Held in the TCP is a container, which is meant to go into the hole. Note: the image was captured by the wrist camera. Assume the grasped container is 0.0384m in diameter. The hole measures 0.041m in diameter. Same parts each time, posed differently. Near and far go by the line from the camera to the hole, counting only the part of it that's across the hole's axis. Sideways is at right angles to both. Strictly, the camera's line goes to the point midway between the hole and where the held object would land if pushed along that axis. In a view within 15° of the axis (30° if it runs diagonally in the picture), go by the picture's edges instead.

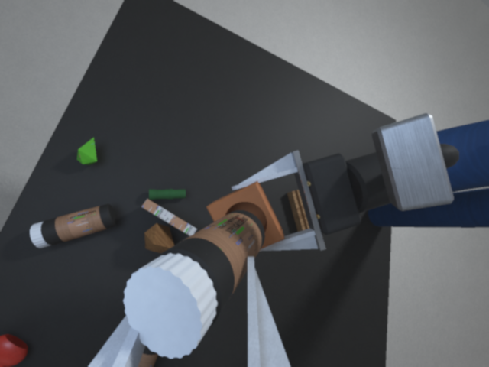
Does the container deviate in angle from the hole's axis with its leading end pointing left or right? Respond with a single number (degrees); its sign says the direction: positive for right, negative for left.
12
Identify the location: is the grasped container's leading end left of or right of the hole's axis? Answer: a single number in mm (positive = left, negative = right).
-0.8
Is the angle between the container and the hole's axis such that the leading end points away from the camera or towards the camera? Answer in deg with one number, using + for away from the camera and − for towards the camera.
-5
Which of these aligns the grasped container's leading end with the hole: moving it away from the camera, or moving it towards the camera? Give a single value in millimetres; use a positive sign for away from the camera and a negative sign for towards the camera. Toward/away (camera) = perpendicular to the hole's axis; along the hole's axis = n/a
-0.7
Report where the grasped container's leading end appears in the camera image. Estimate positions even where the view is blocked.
(242, 232)
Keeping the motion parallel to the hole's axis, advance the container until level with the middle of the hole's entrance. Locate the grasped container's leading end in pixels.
(245, 224)

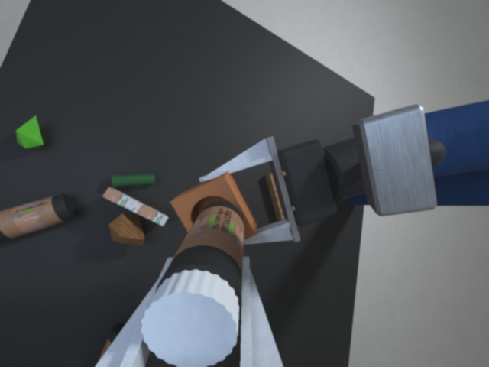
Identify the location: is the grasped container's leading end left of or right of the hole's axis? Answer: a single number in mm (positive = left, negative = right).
-6.6
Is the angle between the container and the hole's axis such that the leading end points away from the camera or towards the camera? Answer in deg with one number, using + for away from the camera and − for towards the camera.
-2
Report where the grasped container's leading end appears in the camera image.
(221, 222)
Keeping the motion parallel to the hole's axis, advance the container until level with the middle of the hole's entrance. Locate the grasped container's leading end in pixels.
(221, 220)
